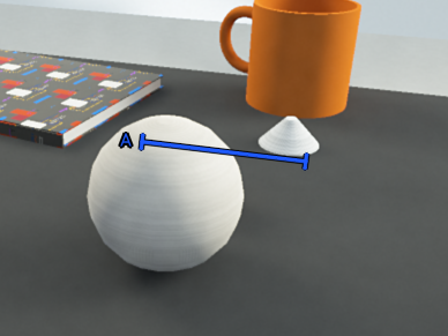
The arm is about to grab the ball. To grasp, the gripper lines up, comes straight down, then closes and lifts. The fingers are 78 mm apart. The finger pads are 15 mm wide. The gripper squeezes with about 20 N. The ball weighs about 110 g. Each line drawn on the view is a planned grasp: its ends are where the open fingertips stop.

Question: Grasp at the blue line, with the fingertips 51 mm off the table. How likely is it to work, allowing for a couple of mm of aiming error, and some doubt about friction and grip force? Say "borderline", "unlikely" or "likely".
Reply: unlikely
